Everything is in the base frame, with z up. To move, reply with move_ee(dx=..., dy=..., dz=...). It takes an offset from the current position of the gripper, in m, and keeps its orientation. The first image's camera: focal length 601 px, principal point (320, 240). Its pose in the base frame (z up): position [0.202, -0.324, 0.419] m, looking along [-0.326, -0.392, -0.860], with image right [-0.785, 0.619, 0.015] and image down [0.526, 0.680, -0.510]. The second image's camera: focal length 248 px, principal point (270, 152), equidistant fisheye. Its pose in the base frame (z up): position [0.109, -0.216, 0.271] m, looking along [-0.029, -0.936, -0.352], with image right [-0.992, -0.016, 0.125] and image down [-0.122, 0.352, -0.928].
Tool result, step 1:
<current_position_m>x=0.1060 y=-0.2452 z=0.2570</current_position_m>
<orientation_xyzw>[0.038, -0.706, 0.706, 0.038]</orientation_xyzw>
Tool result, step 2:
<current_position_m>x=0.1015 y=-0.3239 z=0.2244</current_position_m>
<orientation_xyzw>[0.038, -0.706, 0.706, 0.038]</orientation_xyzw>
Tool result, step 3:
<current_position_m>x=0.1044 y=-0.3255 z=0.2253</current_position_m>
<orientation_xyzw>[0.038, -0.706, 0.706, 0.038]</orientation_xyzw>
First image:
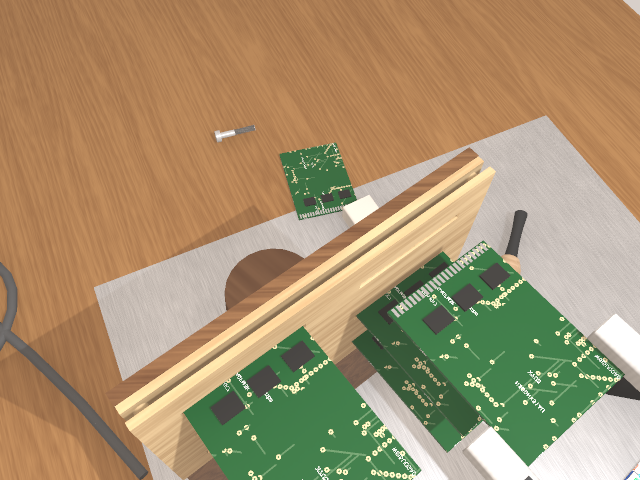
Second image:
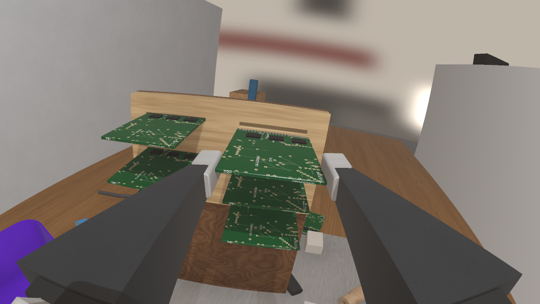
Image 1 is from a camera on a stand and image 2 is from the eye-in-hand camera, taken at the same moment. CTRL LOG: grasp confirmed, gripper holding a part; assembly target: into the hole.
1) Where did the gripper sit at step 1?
x=0.1060 y=-0.2452 z=0.2570
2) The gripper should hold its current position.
move_ee(dx=0.0000, dy=0.0000, dz=0.0000)
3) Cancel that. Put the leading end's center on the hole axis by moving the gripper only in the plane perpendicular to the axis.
move_ee(dx=-0.0001, dy=0.0000, dz=0.0001)
